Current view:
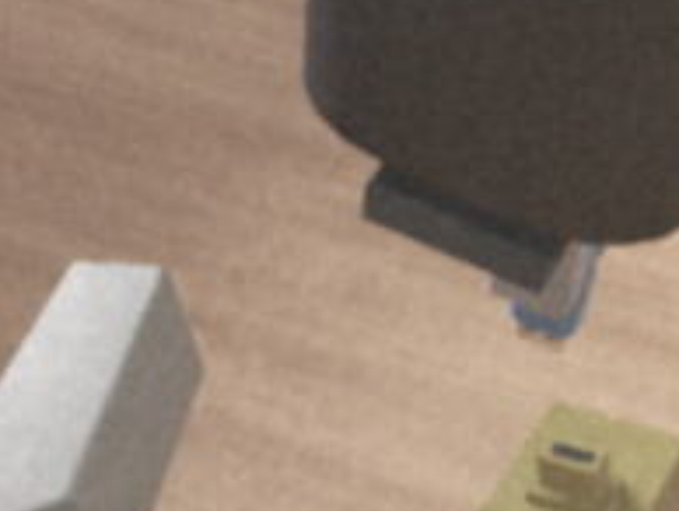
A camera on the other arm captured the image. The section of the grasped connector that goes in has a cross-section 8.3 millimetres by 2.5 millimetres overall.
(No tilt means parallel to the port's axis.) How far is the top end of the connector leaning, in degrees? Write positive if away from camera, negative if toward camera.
-10°

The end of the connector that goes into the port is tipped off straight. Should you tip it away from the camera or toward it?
toward

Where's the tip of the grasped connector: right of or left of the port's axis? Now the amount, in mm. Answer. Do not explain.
Left, 3.2 mm

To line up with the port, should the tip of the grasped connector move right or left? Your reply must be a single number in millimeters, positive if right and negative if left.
3.2

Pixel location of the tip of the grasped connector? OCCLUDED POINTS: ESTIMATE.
(540, 341)

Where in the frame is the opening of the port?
(572, 453)

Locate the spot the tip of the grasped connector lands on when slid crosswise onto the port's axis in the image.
(560, 341)

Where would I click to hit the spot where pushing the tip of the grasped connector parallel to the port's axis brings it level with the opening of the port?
(553, 453)

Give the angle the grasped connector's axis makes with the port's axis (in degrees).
16°

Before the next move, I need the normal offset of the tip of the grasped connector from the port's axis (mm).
3.3 mm
